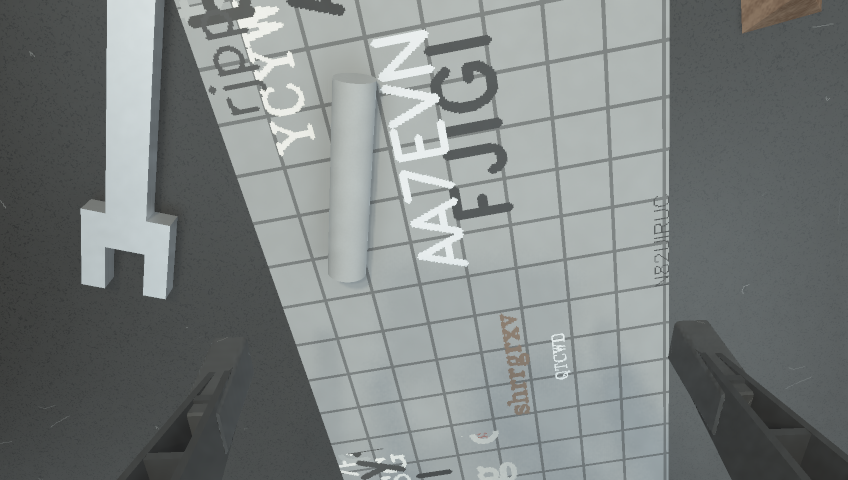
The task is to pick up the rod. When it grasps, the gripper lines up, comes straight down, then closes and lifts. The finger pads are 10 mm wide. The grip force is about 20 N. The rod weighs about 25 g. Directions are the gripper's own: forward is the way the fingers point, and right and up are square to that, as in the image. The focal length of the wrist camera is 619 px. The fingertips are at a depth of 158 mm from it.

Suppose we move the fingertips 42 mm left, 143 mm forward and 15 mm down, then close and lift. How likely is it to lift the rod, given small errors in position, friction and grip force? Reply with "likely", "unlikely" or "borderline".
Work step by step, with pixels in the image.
Open fingertips: (234, 191) and (462, 183)
Their height above the table: 8 mm
Way in: clear.
The fingers overlap it by 11 mm from their tips.
Width at the pads: 19 mm
Once gripped, the pads press on it about 5° from head-on.
Weight: about 25 g
Center of mass: (350, 182), 3 mm horizontally from the middle of where it's gripped
The pads can hold that.
Answer: likely
